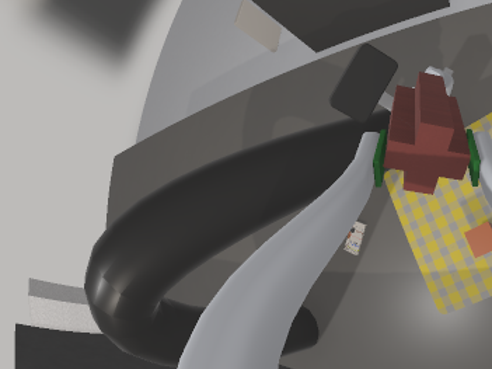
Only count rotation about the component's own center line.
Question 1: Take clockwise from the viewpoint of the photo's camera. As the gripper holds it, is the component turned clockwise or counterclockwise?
clockwise

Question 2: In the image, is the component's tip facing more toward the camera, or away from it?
away

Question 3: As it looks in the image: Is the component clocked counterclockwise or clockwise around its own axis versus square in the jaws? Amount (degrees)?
14° clockwise

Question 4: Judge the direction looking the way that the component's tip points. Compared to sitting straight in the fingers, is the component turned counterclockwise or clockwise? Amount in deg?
14° clockwise

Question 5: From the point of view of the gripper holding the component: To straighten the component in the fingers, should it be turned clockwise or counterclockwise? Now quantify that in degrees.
14° counterclockwise
